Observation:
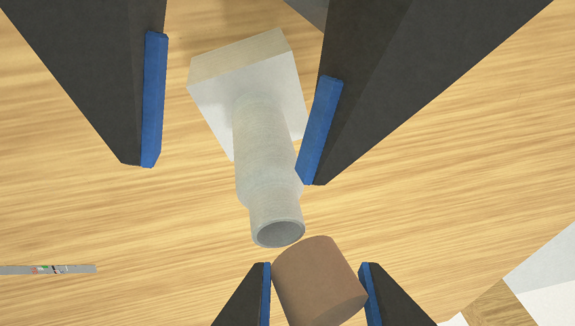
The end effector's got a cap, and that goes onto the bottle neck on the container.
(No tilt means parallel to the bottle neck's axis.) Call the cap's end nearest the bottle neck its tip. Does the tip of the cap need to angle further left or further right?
Further right
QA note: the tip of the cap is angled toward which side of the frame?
Left
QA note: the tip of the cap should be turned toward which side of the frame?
Right
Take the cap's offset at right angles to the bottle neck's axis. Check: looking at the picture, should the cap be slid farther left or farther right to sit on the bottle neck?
Farther left
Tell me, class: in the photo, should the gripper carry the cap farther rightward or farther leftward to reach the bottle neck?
It should carry it farther leftward.
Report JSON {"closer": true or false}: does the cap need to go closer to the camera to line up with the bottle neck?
{"closer": true}
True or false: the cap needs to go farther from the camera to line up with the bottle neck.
False
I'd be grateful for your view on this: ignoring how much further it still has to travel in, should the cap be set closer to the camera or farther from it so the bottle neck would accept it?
closer
